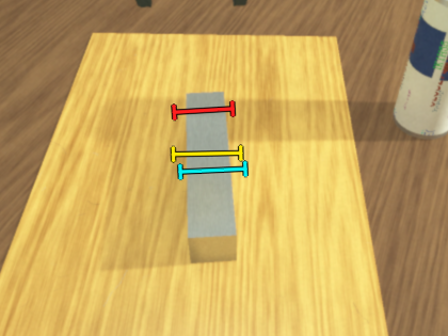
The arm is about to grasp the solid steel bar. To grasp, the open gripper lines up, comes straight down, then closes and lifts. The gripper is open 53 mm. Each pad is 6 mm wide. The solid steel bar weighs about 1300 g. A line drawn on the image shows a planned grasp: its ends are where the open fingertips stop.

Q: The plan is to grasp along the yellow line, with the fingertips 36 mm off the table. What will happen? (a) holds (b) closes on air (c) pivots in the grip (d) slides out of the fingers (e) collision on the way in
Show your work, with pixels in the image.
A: Open fingertips: (173, 154) and (240, 152)
Way in: clear.
Between the pads: nothing. They close 4 mm short of it.
Answer: b
